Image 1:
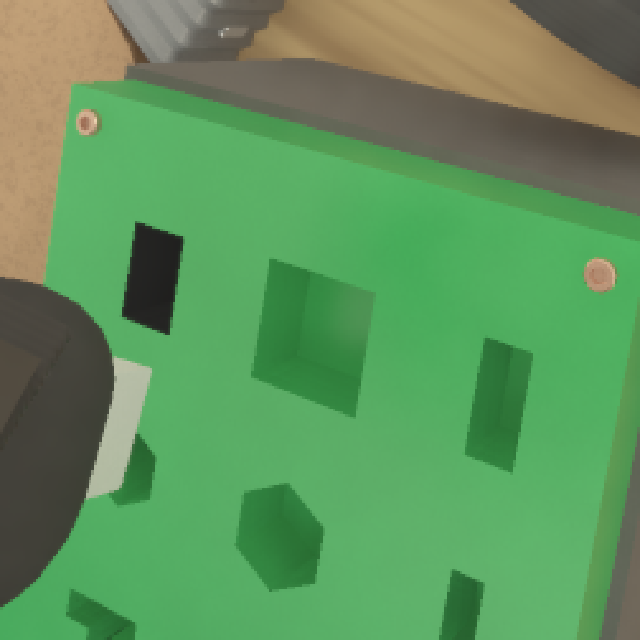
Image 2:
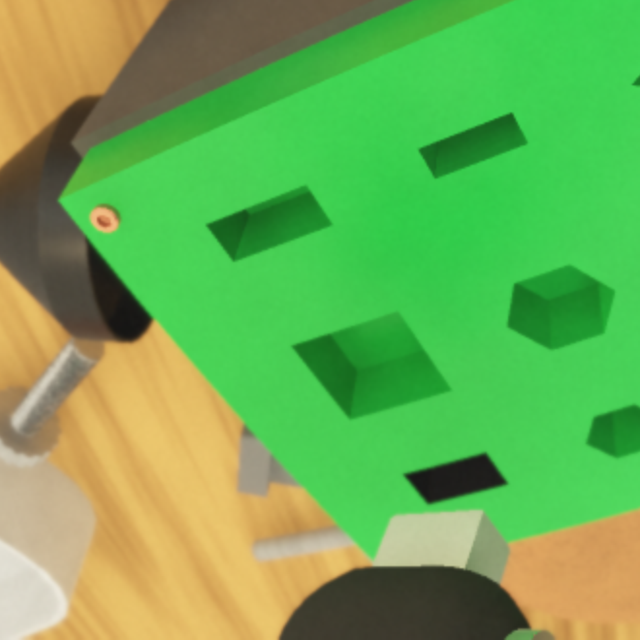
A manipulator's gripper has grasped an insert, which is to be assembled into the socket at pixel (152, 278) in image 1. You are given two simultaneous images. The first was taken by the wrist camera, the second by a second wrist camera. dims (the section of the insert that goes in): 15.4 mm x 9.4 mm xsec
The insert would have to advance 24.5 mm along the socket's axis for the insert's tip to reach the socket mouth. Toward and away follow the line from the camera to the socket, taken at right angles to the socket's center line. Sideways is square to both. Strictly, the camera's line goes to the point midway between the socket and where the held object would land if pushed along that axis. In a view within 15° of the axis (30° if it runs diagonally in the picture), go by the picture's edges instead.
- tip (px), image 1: (109, 417)
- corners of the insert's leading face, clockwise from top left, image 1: (97, 353), (152, 370), (121, 484), (67, 464)
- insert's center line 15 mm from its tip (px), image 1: (26, 434)
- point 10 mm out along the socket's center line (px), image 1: (104, 292)
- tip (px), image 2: (452, 530)
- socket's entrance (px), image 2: (455, 479)
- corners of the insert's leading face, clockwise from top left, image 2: (395, 514), (482, 509), (509, 545), (424, 549)
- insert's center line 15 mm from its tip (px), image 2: (421, 616)
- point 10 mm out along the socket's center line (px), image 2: (454, 525)
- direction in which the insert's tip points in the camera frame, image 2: [0.30, -0.55, 0.78]
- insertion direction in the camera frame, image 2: [0.06, -0.54, 0.84]
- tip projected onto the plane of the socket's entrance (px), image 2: (456, 407)
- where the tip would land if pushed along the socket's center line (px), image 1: (231, 362)

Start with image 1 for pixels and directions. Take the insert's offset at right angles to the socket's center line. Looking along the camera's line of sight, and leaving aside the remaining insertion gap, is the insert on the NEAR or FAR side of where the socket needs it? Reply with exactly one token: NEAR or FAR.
NEAR

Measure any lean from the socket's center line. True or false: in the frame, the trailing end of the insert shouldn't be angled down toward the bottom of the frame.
False

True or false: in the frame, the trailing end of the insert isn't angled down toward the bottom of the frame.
True

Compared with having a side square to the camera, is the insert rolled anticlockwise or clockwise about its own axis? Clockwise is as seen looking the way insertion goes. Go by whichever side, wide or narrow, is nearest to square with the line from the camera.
clockwise

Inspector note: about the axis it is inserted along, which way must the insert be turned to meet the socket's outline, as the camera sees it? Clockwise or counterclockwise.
clockwise

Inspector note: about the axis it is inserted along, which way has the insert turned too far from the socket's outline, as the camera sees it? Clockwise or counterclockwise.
counterclockwise

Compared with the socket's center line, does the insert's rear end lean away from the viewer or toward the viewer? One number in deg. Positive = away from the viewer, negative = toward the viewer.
-11

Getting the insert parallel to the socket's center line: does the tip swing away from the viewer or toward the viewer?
toward
